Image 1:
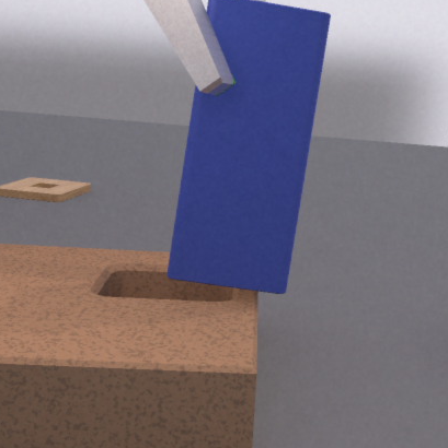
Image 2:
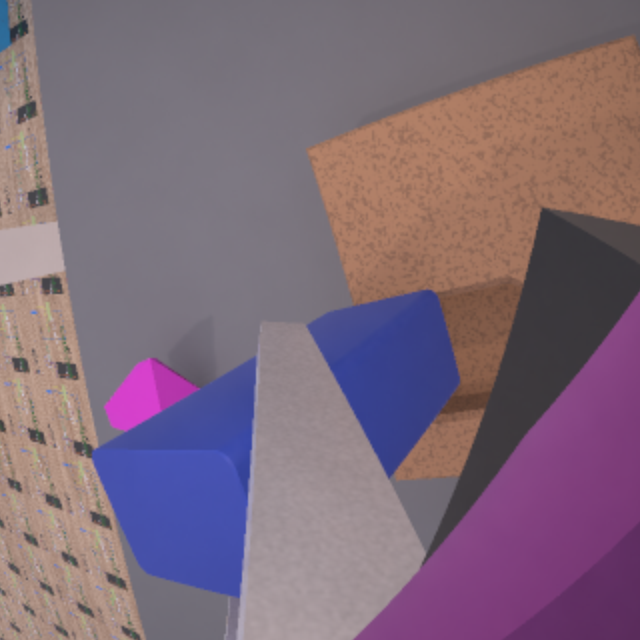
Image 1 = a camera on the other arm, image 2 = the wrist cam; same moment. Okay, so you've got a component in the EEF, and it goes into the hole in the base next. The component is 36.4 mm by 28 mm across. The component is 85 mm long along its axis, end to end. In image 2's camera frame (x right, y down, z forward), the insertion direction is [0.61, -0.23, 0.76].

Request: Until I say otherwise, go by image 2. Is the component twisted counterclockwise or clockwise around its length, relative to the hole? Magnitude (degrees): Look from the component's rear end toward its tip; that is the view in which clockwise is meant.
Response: Counterclockwise, 1°
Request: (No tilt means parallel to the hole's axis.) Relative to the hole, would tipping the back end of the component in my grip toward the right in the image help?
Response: Yes
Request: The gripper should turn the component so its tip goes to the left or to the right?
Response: So the tip goes to the left.
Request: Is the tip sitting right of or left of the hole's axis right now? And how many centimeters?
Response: Left, 2.00 cm
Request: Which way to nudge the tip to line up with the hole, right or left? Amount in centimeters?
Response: Right, 2.00 cm
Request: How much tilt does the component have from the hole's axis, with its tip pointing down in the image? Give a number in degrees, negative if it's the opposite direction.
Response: -5
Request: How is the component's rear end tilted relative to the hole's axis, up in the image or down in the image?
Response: Down
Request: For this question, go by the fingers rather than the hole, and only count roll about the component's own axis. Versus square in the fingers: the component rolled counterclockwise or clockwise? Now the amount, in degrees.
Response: Counterclockwise, 30°
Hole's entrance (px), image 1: (169, 281)
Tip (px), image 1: (227, 276)
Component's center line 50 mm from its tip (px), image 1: (251, 120)
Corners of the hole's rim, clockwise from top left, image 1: (114, 263), (234, 269), (231, 300), (93, 293)
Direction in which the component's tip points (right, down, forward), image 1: [-0.16, 0.98, 0.07]
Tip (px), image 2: (390, 348)
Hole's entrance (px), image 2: (463, 356)
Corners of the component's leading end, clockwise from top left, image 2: (321, 313), (435, 286), (462, 387), (349, 401)
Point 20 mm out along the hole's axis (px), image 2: (447, 380)
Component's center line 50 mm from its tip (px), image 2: (294, 432)
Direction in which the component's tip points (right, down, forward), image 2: [0.66, -0.30, 0.69]
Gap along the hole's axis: 0.46 cm
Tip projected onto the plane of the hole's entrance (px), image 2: (395, 344)
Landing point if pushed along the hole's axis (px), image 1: (226, 290)
